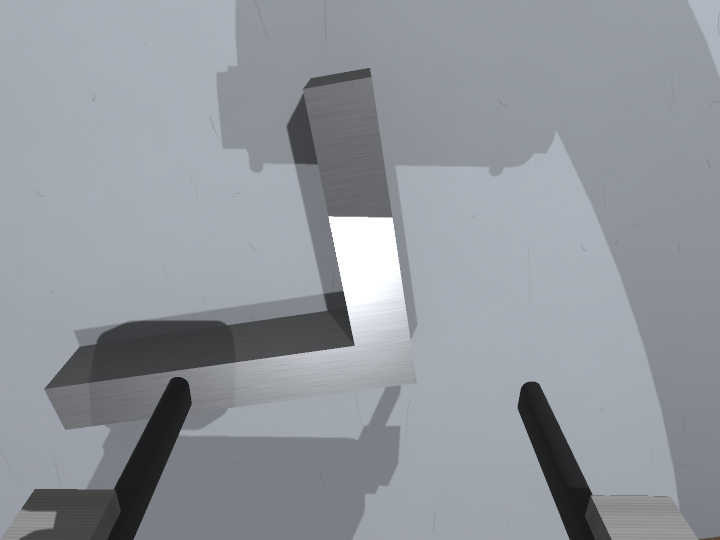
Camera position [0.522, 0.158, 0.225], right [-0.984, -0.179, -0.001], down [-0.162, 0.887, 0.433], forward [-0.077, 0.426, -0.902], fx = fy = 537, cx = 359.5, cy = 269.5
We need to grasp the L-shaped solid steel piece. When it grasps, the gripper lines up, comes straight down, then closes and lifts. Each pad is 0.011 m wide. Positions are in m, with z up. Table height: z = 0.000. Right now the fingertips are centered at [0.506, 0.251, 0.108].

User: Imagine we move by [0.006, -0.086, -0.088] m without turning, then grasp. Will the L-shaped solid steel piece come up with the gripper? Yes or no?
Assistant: No
